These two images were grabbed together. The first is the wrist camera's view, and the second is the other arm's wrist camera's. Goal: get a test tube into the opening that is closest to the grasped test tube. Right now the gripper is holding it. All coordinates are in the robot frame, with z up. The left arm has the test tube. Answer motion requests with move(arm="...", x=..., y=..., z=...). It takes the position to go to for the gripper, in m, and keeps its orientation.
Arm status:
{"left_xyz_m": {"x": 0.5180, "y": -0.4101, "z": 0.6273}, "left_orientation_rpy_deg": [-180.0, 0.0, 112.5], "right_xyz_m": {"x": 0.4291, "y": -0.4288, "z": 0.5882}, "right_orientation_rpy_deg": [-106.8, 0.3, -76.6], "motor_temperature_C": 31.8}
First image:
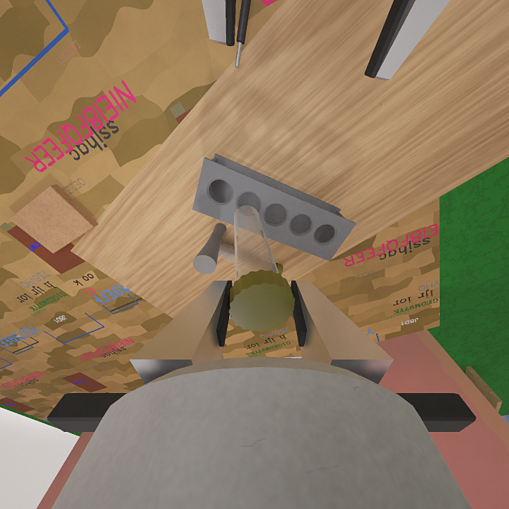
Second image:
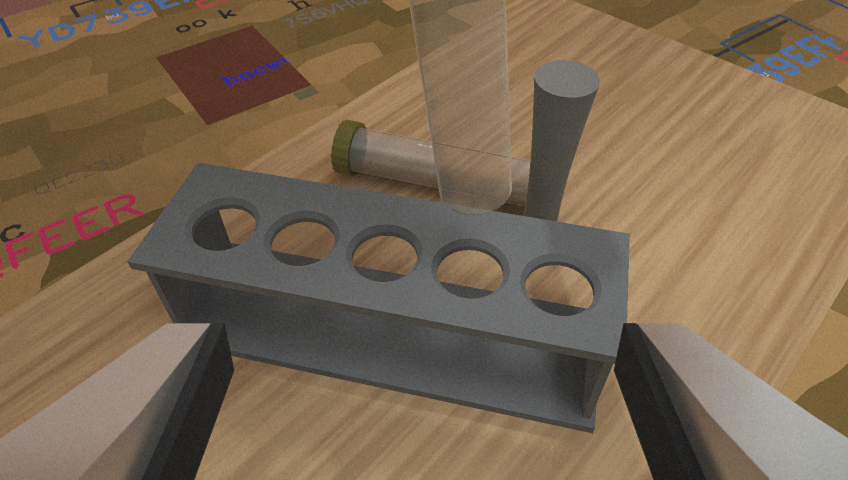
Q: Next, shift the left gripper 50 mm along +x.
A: move(arm="left", x=0.5680, y=-0.4101, z=0.6273)
